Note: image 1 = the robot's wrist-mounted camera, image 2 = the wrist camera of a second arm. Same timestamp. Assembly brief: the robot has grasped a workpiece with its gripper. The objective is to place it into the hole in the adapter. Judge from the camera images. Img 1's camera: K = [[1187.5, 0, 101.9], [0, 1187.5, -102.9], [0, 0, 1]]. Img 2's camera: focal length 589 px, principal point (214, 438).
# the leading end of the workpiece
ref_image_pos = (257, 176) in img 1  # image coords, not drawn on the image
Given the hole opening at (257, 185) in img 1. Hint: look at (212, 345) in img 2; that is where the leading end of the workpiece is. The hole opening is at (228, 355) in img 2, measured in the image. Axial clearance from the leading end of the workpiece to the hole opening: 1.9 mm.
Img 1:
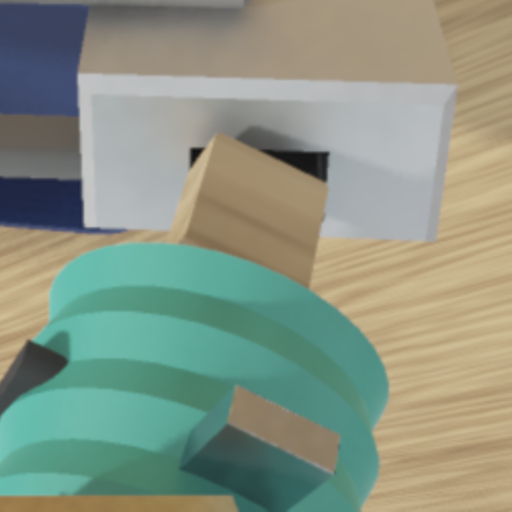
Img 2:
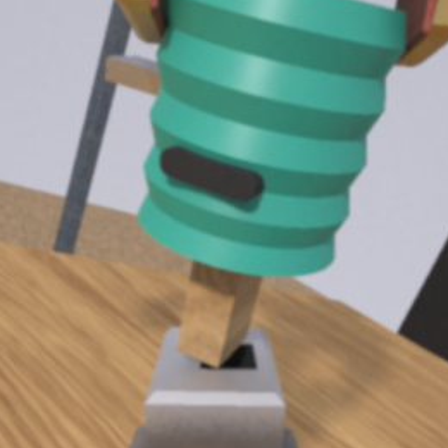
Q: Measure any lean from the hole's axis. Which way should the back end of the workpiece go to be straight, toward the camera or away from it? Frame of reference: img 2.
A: Away from the camera, by 13°.

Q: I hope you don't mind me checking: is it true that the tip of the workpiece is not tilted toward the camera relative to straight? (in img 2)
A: Yes
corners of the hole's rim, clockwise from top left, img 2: (202, 343), (253, 344), (257, 370), (199, 369)

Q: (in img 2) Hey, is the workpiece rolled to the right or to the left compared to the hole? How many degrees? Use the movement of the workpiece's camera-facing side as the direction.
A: left, 23°

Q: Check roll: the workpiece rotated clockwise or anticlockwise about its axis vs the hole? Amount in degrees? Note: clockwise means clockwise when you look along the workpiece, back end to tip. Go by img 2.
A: clockwise, 23°
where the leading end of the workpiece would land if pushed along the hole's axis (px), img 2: (212, 355)
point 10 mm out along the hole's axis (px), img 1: (260, 252)

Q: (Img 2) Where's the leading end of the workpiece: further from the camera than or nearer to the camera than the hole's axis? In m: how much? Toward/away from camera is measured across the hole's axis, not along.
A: nearer, 0.0002 m
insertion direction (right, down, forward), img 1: [0.09, -0.47, 0.88]
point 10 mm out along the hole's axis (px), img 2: (229, 300)
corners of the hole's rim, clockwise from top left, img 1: (189, 147), (329, 151), (323, 222), (189, 216)
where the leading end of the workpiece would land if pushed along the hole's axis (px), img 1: (257, 164)
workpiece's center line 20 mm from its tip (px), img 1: (215, 342)

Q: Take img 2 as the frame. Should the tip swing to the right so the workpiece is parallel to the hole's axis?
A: yes

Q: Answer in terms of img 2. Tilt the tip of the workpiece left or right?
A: Right
